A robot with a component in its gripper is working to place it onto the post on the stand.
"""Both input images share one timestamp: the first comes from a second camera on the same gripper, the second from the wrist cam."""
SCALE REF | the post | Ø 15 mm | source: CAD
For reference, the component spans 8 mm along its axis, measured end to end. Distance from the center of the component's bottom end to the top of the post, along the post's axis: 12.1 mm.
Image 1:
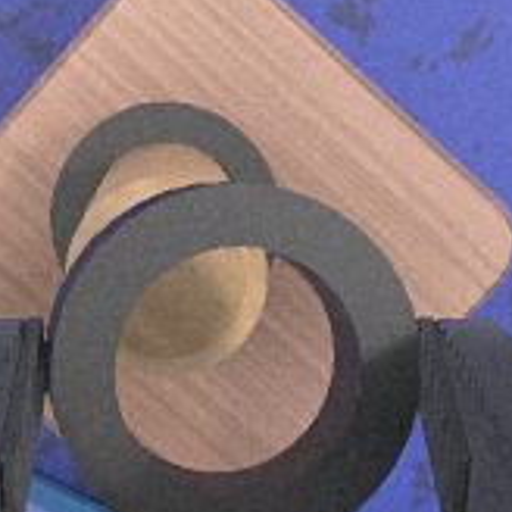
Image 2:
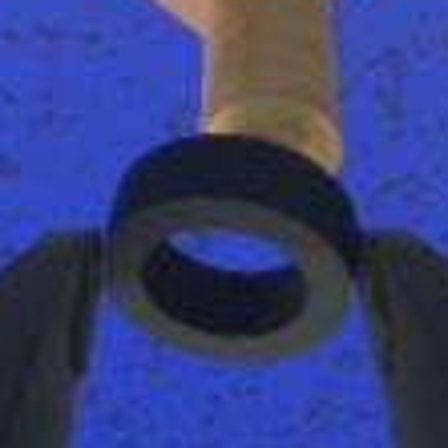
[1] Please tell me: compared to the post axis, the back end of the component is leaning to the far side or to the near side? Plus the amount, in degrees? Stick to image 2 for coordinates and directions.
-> Far side, 3 degrees

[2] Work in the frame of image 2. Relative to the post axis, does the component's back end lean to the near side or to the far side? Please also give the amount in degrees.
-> Far side, 3 degrees

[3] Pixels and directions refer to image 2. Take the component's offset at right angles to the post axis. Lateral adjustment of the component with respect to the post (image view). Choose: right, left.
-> Right

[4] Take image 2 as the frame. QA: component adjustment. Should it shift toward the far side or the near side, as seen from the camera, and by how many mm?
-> Far side, 3.7 mm

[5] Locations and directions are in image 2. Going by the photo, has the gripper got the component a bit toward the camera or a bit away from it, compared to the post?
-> A bit toward the camera, 3.7 mm.

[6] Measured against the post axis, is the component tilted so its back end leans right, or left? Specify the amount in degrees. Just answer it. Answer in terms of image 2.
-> Left, 7 degrees

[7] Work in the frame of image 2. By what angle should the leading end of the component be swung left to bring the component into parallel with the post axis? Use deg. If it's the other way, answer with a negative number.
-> 7
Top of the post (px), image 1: (166, 280)
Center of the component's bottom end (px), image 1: (219, 356)
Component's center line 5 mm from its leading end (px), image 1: (231, 365)
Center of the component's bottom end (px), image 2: (235, 219)
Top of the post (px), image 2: (270, 163)
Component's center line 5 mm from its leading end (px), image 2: (228, 259)
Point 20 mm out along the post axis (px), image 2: (272, 308)
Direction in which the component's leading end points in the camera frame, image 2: [0.14, -0.73, 0.67]
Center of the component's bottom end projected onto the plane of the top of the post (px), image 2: (237, 136)
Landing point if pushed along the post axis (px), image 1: (214, 328)
